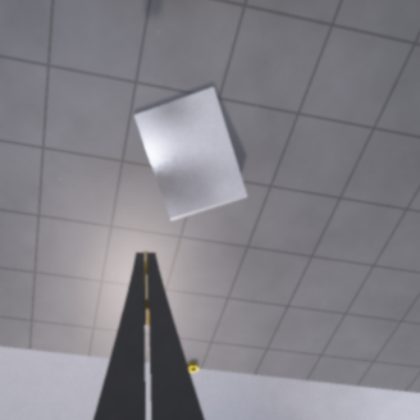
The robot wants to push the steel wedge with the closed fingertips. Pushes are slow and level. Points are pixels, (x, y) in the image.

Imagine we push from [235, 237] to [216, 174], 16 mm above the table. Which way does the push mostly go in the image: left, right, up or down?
up

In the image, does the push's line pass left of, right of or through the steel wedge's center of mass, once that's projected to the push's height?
Right of it

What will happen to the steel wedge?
It slides, and turns counterclockwise by about 15° (seen from above).
